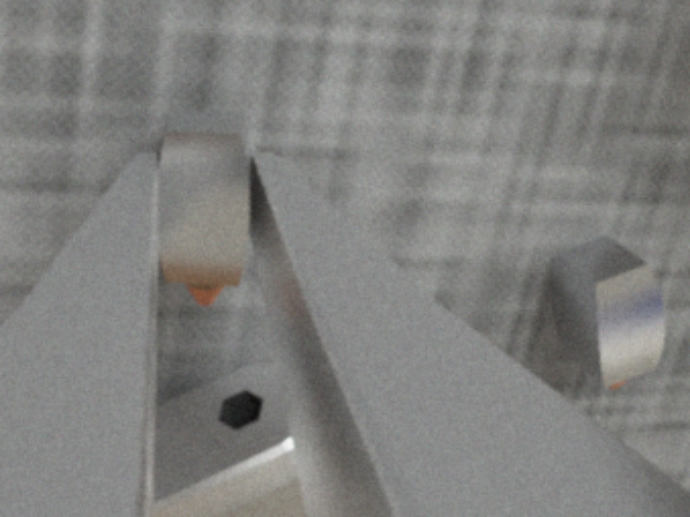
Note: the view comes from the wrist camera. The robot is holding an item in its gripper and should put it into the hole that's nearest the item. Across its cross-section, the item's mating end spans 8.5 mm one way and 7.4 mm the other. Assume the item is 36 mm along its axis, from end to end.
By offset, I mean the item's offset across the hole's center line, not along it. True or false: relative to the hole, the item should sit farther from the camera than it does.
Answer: False
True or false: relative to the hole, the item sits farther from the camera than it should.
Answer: True
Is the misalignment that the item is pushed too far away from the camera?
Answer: Yes
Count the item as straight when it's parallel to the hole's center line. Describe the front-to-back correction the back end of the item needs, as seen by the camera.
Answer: Leaning toward the camera
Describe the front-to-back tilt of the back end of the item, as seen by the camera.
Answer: Leaning away from the camera
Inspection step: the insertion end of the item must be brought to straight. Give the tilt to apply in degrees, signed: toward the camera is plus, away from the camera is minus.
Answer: -4°
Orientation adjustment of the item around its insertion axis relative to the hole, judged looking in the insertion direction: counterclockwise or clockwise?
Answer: counterclockwise
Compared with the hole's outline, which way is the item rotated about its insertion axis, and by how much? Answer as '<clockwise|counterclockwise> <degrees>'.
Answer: clockwise 18
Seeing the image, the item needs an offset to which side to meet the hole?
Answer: The left
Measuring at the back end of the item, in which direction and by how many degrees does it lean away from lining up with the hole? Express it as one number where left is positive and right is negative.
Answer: -20°
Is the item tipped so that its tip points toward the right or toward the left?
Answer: Its tip points toward the left.
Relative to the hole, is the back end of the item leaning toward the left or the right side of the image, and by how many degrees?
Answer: Toward the right side, 20 degrees
